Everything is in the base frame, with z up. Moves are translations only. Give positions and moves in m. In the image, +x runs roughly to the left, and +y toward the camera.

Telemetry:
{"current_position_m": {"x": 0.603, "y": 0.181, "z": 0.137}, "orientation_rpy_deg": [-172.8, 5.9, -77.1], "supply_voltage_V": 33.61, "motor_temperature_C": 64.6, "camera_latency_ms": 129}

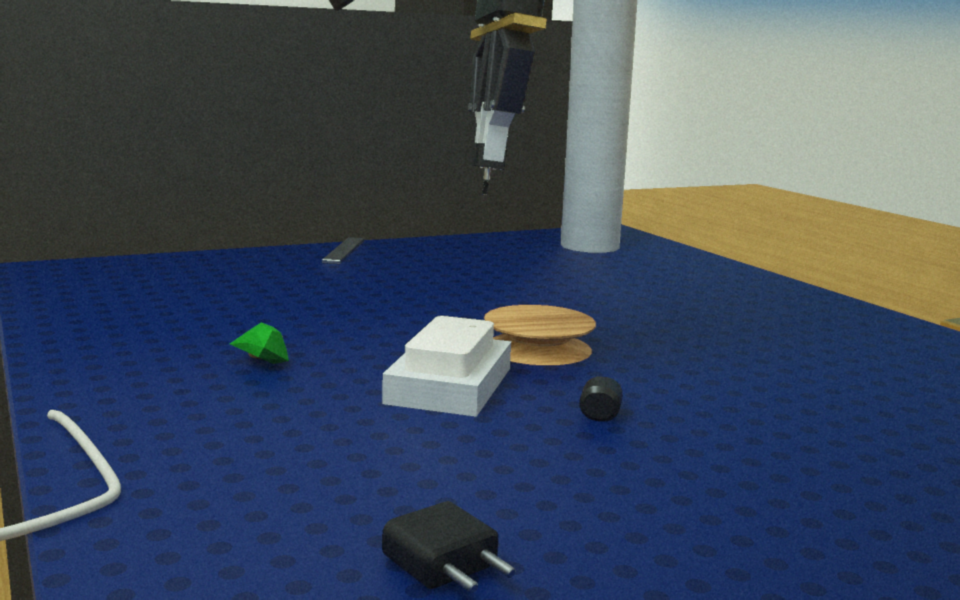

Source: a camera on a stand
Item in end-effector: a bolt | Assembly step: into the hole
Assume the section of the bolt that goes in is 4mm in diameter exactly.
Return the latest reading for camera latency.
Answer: 129 ms
